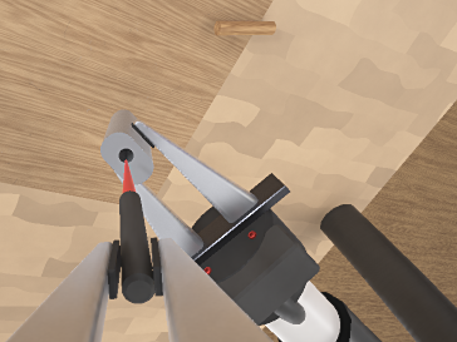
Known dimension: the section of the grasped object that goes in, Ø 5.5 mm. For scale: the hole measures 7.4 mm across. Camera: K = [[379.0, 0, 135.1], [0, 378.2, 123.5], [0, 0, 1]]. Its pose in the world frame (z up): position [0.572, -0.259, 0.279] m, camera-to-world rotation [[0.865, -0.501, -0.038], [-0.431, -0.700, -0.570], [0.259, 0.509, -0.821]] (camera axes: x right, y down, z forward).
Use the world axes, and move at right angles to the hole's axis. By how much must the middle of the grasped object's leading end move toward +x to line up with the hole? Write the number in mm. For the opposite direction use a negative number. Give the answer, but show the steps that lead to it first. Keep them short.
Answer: Move to the right ≈ -0.2 mm, along [0.82, -0.50, 0.29]
Move further from the camera ≈ 0.4 mm, along [-0.57, -0.75, 0.32]
x: -0.2 × 0.82 + 0.4 × -0.57 = -0.4 mm
Answer: -0.4
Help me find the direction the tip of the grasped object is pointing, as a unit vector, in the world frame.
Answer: [0.01, -0.40, -0.92]
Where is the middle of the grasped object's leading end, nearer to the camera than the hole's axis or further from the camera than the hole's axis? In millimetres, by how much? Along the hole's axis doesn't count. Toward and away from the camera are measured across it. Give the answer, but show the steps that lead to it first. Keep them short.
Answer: Tip at (126, 160), hole at (126, 155)
Gap along the axis ≈ 10.2 mm
Pushed straight in, it lands at (126, 155)
Its miss has a component of 0.7 px nearer to the camera
Scale that way ≈ 1.98 px/mm
Offset = 0.7 / 1.98 = 0.4 mm
Answer: 0.4 mm nearer
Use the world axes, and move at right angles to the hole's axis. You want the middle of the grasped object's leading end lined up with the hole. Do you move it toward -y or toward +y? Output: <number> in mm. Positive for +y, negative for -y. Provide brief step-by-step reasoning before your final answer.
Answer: Move to the right ≈ -0.2 mm, along [0.82, -0.50, 0.29]
Move further from the camera ≈ 0.4 mm, along [-0.57, -0.75, 0.32]
y: -0.2 × -0.5 + 0.4 × -0.75 = -0.2 mm
Answer: -0.2
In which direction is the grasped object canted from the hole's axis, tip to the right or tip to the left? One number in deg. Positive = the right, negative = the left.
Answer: -3
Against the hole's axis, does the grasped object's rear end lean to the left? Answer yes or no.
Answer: no
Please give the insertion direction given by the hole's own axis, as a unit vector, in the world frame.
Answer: [0.06, -0.43, -0.90]
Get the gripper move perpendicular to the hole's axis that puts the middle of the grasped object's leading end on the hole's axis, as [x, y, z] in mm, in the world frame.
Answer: [-0.4, -0.2, 0.1]
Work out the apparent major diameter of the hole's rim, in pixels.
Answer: 15
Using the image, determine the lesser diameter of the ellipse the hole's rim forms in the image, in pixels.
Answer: 14
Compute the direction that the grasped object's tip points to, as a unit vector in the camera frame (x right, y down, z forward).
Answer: [-0.05, -0.19, 0.98]
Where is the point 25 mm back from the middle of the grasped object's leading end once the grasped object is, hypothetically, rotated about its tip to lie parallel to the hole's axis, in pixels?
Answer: (124, 178)
